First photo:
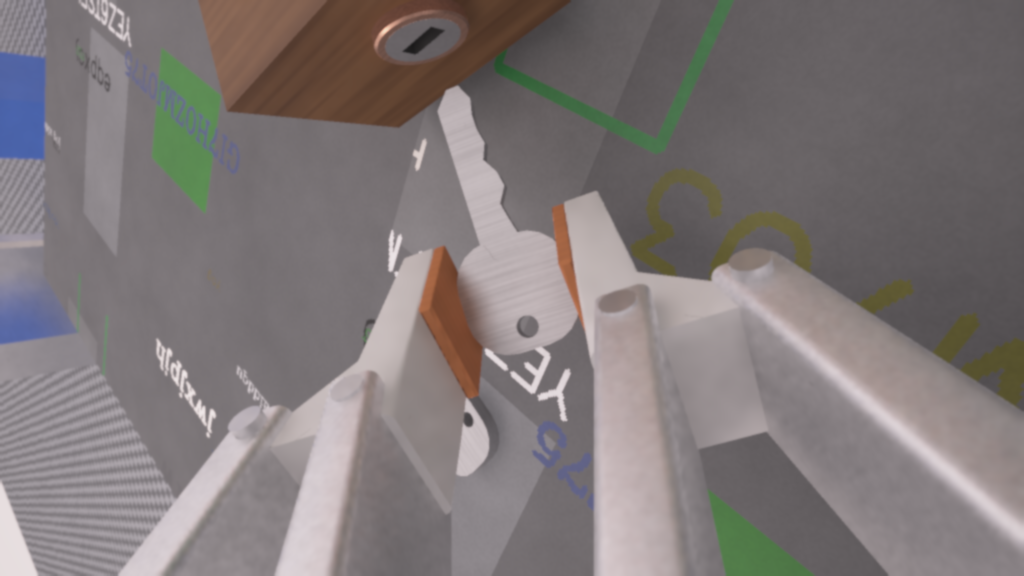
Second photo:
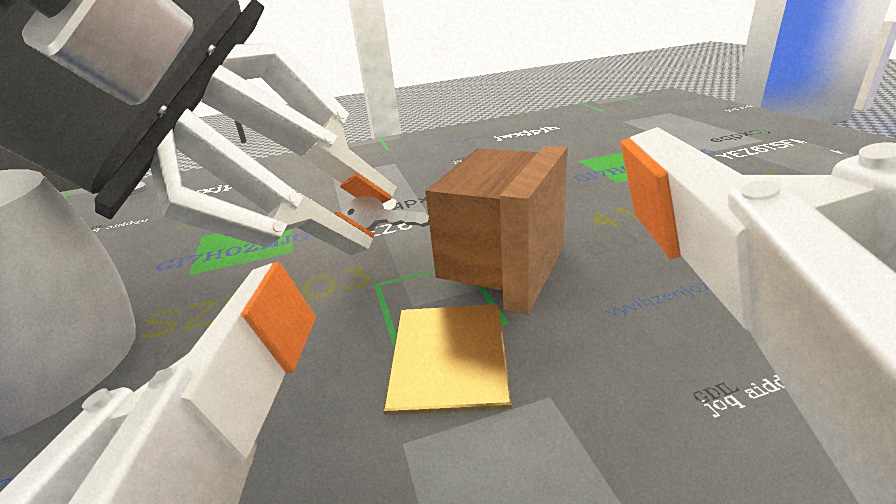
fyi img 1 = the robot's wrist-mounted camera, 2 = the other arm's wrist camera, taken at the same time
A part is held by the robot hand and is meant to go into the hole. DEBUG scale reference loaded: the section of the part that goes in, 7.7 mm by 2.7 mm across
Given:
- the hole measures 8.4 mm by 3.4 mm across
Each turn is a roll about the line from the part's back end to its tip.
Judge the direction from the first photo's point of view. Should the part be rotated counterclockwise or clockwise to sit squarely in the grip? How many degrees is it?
0°
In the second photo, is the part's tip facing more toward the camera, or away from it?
Toward
